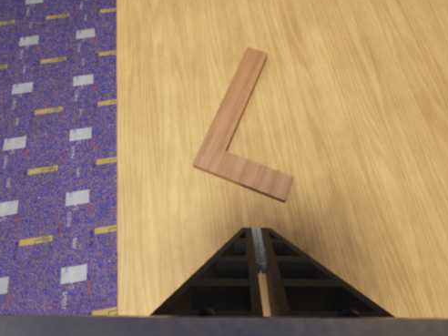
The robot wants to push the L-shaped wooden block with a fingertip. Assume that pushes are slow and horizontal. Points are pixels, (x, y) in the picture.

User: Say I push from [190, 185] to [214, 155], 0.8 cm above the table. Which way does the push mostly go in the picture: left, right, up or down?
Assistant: up

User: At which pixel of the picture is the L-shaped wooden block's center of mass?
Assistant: [239, 127]

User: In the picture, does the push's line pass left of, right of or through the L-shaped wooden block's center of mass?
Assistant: Through it

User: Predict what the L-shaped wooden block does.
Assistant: It slides along with almost no turn.
